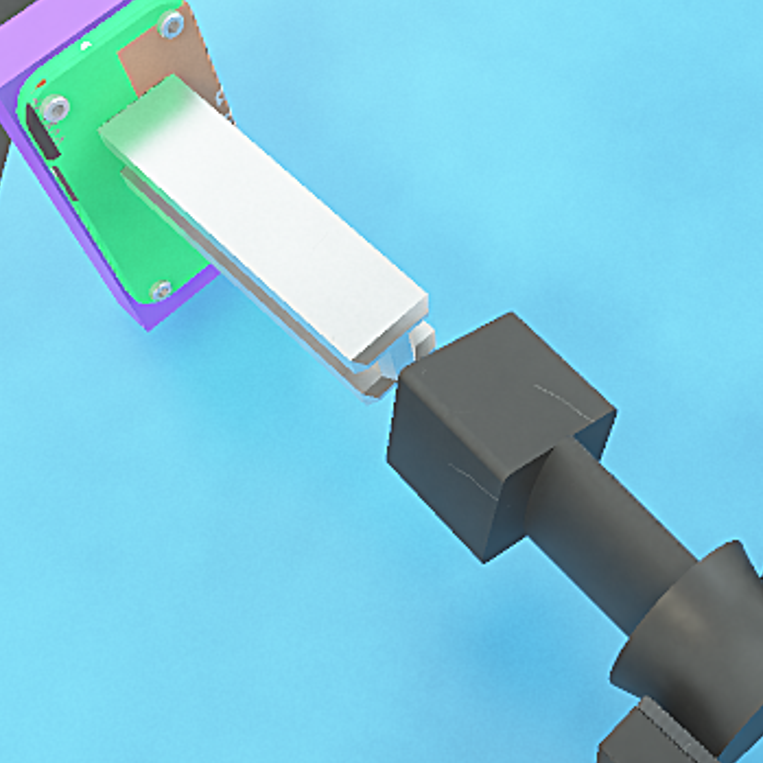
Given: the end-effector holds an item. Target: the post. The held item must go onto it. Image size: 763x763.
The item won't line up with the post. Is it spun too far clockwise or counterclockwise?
It's spun 18.8° too far clockwise.
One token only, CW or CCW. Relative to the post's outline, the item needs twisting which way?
CCW
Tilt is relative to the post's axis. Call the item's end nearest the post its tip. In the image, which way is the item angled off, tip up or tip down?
Tip up
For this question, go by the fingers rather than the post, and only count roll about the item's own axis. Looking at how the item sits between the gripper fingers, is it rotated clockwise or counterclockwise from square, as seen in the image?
Clockwise
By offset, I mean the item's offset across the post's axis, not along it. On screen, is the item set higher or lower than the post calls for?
higher
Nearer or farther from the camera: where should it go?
farther
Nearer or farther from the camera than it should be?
nearer
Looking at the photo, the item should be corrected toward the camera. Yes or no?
No
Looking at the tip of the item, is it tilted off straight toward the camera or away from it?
Away
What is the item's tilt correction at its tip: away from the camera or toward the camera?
The tip needs 4.3° toward the camera.
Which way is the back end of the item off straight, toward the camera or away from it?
Toward the camera, by 4.3°.
